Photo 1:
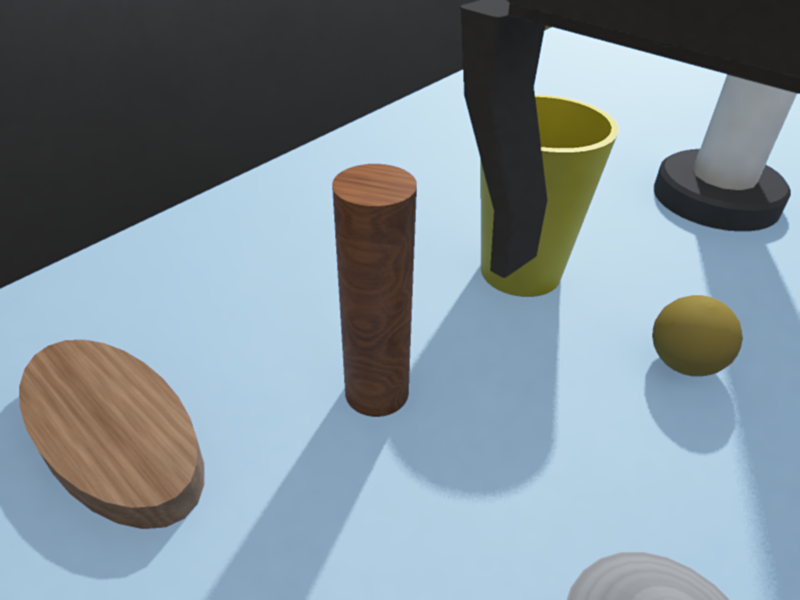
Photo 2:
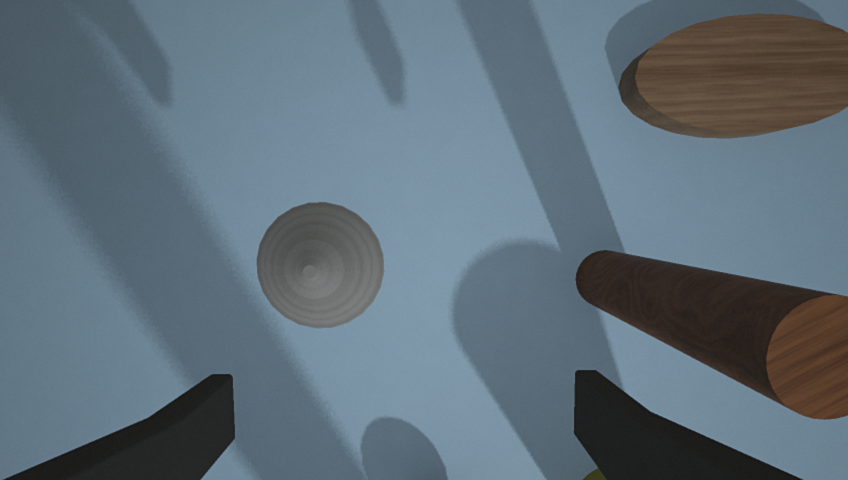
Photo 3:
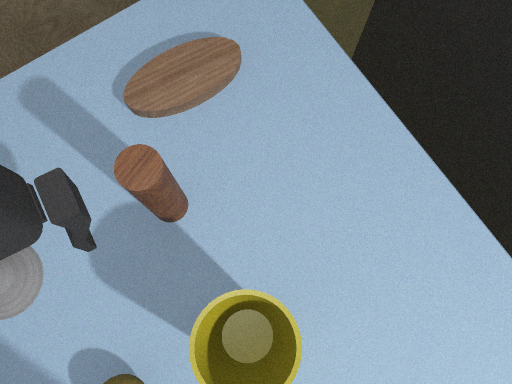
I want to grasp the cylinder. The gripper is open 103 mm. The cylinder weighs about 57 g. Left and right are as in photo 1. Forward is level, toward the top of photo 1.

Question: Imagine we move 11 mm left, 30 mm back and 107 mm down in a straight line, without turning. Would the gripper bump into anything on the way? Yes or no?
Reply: Yes
